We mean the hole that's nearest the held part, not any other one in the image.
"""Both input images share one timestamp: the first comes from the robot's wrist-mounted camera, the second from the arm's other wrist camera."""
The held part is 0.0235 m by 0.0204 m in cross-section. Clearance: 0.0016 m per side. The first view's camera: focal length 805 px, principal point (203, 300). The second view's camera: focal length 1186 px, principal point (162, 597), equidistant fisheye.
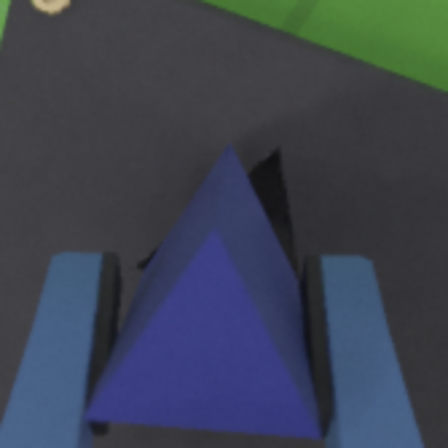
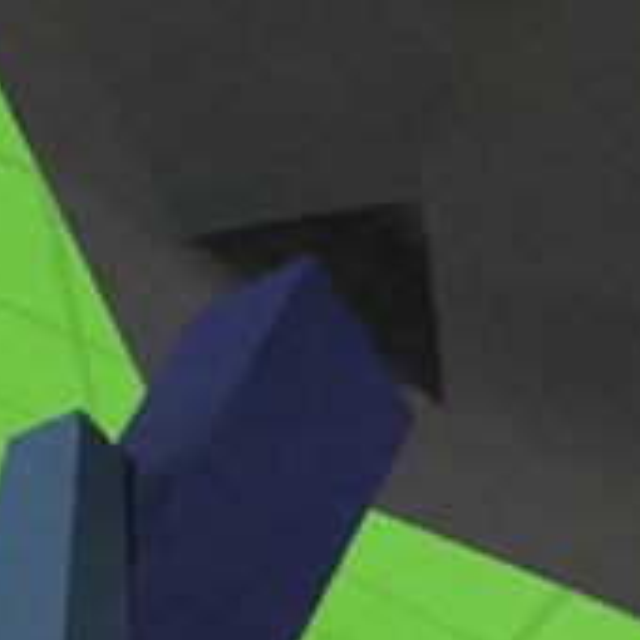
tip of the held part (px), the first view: (223, 231)
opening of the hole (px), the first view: (239, 249)
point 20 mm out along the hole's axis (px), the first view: (243, 294)
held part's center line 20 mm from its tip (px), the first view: (218, 272)
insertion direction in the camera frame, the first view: [0.02, -0.36, 0.93]
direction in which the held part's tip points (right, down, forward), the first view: [0.06, -0.34, 0.94]
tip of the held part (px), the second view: (306, 330)
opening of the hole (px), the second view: (345, 289)
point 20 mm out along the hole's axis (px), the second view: (236, 473)
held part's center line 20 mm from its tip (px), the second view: (200, 518)
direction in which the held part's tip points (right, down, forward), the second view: [0.48, -0.85, 0.20]
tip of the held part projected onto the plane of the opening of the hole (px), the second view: (322, 305)
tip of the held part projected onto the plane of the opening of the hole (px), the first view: (223, 226)
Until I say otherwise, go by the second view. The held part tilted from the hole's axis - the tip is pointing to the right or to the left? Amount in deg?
1° left
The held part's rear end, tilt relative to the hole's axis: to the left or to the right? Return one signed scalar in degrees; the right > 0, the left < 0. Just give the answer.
+1
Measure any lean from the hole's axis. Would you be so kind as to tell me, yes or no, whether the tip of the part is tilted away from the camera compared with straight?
No
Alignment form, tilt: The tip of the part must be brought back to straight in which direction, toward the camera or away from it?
The tip must be brought back 2° away from the camera.
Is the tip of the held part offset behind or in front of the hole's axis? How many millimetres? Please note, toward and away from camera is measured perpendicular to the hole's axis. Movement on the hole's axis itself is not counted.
4.5 mm behind
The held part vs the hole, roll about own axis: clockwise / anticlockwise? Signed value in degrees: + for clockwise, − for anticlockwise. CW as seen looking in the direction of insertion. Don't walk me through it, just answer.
-16
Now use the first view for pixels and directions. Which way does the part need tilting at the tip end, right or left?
Left
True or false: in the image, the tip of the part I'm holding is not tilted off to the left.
True
